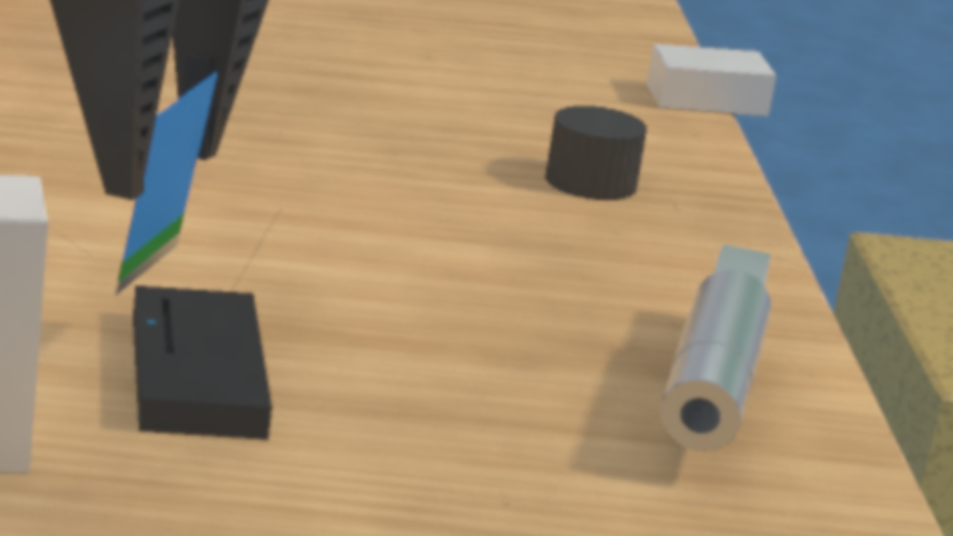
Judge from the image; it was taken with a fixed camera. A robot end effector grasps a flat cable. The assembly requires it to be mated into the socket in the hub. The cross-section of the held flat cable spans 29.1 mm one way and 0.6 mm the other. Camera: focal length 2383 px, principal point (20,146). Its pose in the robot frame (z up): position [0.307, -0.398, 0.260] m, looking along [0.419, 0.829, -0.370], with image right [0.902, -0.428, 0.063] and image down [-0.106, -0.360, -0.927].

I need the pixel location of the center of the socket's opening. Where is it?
(167,324)
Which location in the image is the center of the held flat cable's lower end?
(146,269)
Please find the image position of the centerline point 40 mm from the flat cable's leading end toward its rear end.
(177,130)
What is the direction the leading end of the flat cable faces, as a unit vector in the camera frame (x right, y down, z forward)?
[-0.15, 0.83, 0.53]
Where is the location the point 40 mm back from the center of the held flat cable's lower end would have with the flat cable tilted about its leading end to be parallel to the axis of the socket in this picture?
(160,114)
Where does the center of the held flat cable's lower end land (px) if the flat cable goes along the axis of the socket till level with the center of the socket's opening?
(141,323)
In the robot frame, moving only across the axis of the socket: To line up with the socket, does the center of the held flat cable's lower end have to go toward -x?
no
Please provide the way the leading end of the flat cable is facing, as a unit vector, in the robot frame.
[-0.01, 0.20, -0.98]
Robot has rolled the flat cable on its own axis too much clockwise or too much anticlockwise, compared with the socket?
clockwise
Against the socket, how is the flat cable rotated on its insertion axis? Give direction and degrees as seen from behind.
Clockwise 31°
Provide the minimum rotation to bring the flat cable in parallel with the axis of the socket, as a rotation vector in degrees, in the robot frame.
[-12, 0, 0]
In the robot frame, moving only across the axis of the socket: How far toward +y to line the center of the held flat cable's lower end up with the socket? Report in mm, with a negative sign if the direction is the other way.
-2.6
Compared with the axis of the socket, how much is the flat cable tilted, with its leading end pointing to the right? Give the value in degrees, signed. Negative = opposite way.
-6
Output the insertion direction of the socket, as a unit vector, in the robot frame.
[0.00, 0.00, -1.00]
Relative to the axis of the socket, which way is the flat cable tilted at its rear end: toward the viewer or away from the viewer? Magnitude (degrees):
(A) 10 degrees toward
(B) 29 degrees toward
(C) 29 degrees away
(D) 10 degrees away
A
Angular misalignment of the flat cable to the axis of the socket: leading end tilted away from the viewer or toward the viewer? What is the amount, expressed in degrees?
away, 10 degrees
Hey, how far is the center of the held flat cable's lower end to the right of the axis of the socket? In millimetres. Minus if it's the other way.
-6.3
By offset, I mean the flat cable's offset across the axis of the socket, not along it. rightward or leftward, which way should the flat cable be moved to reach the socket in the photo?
rightward
